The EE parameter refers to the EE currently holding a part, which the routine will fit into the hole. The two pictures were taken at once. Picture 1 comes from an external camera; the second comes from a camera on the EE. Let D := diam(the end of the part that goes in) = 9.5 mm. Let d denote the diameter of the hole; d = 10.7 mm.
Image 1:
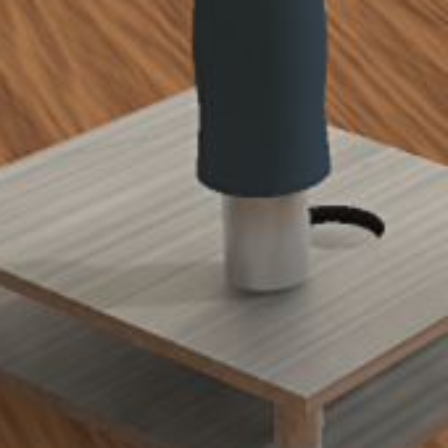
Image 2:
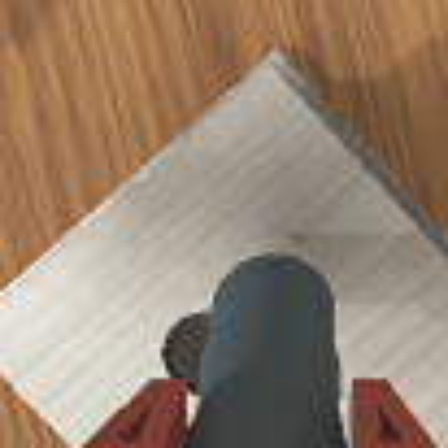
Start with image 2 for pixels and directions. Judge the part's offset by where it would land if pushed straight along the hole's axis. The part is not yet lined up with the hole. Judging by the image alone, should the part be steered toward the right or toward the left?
Toward the left
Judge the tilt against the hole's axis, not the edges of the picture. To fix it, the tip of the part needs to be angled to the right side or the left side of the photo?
It needs to be angled to the right side.
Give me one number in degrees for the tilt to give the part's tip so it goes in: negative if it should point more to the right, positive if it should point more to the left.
-3°
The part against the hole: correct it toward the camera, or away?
away
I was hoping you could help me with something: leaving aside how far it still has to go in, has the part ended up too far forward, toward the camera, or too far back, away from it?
forward
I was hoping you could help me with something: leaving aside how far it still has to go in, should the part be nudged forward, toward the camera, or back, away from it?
back
